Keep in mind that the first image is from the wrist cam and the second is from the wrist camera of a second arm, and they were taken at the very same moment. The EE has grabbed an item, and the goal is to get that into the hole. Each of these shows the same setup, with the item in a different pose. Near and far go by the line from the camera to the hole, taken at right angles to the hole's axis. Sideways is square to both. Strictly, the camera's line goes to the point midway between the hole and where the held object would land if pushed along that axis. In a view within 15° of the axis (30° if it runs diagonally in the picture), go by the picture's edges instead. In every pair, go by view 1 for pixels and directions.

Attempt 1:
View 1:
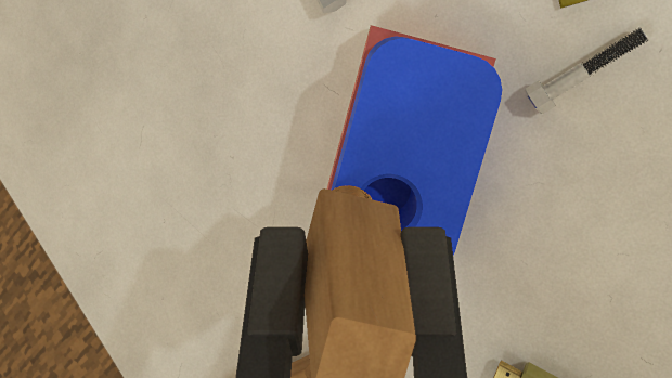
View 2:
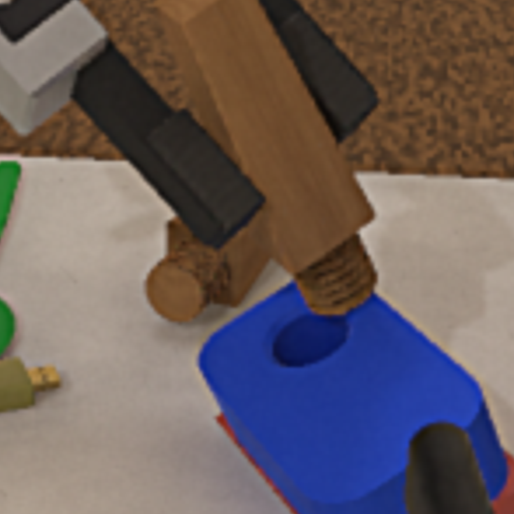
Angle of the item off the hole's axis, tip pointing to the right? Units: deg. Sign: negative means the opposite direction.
-2.4
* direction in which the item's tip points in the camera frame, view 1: [-0.06, -0.14, 0.99]

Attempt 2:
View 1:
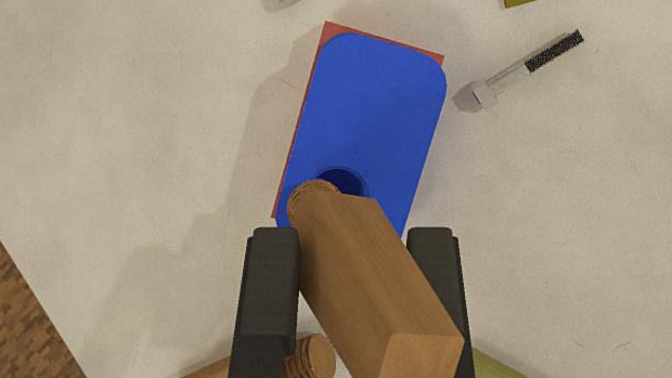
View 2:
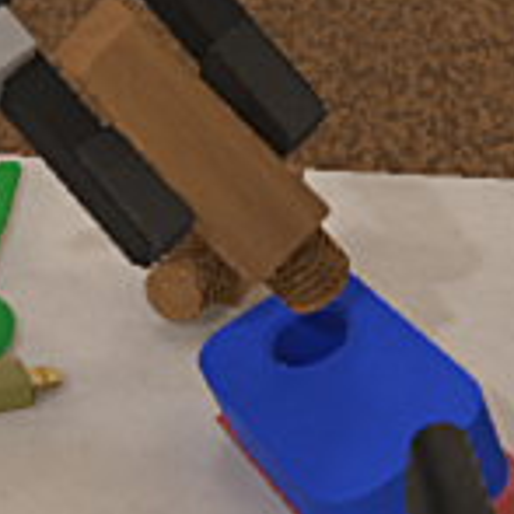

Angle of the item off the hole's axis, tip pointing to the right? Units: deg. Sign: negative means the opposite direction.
-14.4

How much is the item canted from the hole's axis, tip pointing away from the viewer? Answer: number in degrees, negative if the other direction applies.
-3.4
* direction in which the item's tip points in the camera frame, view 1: [-0.31, -0.20, 0.93]

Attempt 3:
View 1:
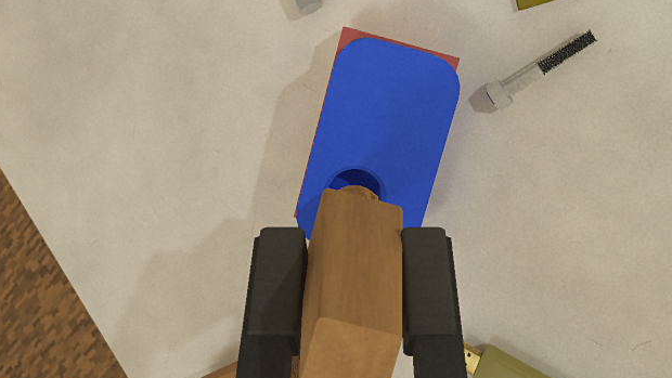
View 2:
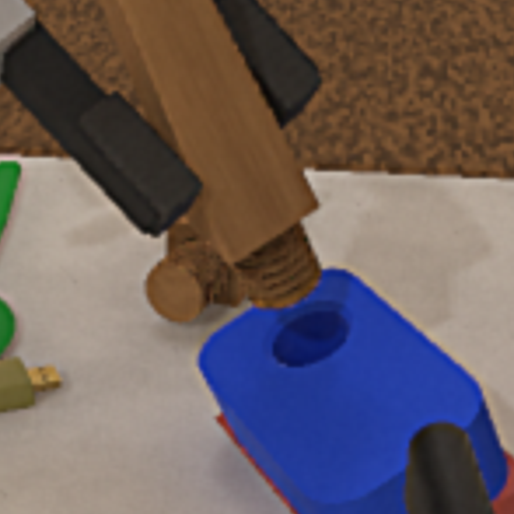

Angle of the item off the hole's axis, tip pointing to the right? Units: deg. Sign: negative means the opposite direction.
0.0

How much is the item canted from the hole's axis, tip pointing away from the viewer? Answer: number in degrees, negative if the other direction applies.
0.0
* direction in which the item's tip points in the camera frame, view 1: [0.00, -0.14, 0.99]

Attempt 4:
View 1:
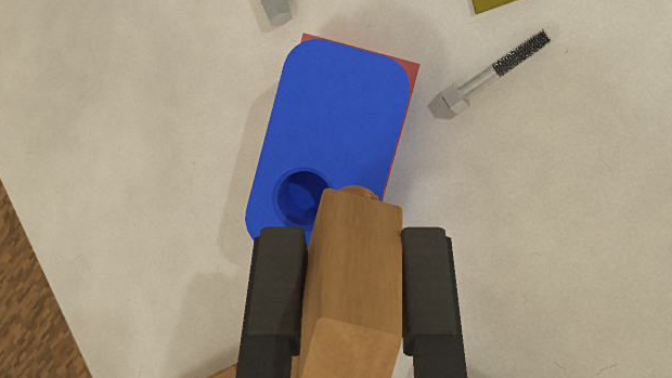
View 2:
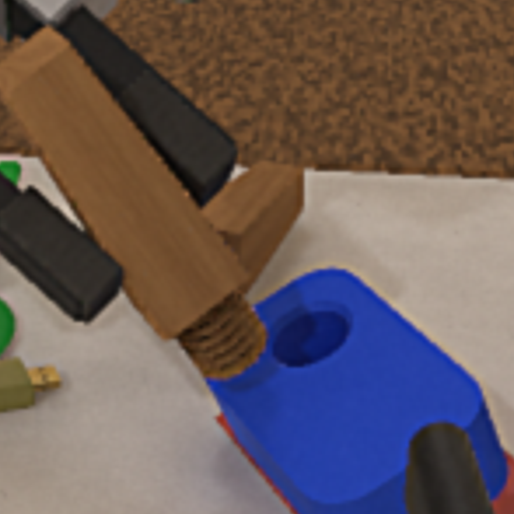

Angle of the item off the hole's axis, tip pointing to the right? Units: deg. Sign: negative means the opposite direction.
-7.0

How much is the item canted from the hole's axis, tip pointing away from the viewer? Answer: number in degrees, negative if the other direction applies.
-2.1
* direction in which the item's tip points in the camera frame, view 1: [0.00, -0.14, 0.99]

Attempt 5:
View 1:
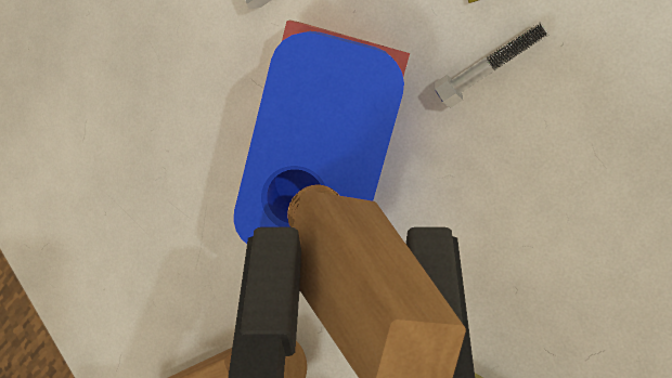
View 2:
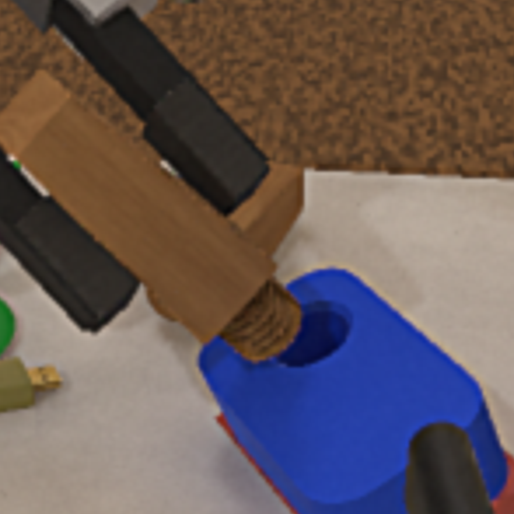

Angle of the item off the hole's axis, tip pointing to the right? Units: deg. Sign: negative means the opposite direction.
-17.4
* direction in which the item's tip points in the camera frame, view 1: [-0.31, -0.15, 0.94]

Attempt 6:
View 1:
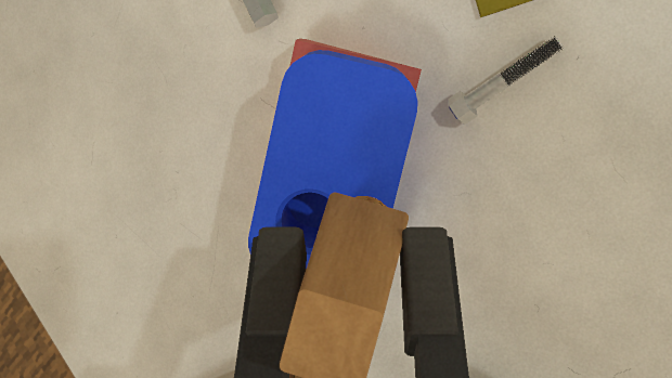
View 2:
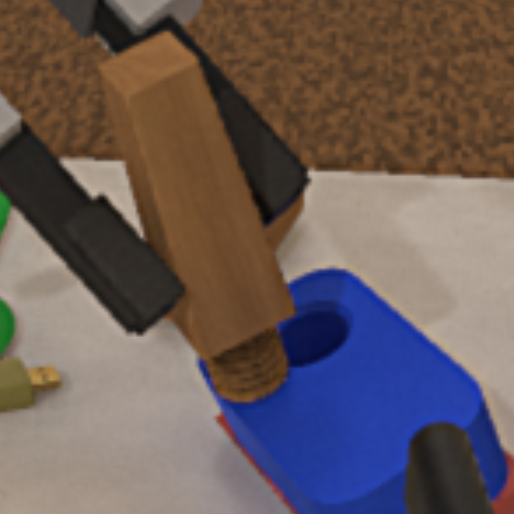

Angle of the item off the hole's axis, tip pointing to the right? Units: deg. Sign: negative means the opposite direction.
5.3

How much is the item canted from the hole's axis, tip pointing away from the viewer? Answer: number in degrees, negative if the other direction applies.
5.1
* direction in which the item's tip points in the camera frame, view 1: [0.08, -0.04, 1.00]
